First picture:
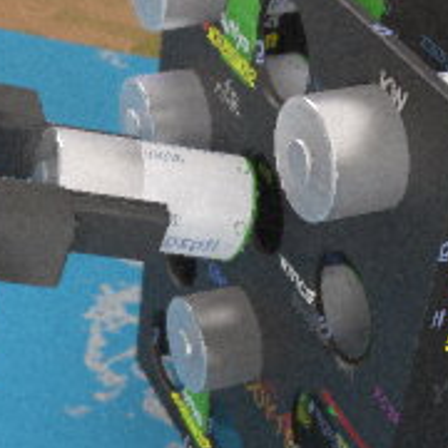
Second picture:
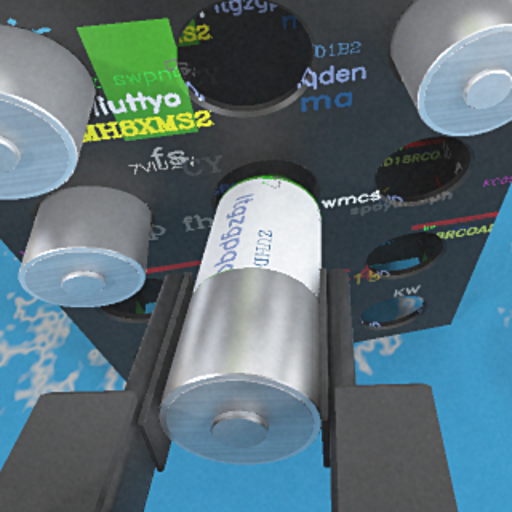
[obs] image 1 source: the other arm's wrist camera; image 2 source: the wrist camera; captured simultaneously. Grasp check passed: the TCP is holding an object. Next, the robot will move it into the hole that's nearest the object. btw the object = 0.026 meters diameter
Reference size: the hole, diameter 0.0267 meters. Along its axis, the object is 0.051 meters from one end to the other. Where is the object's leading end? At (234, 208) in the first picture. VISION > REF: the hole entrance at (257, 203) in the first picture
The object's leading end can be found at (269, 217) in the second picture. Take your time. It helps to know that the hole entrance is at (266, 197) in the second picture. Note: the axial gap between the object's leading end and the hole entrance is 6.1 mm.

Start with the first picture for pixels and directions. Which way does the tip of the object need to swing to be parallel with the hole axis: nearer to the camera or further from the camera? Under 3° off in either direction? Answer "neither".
neither
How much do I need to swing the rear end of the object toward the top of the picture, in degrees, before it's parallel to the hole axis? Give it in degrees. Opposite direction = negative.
-17
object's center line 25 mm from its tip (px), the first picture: (141, 194)
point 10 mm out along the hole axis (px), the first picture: (220, 210)
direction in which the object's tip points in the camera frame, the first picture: [0.94, 0.12, 0.31]
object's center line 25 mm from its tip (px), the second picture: (258, 297)
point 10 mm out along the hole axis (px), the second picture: (270, 229)
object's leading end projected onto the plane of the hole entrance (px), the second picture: (266, 198)
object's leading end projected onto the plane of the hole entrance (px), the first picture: (257, 204)
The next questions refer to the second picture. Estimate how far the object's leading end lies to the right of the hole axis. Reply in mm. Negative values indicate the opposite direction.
0.0
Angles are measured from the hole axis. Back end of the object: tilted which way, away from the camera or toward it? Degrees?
Toward the camera, 14°
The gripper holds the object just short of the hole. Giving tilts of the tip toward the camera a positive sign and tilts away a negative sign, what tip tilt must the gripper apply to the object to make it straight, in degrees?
+14°
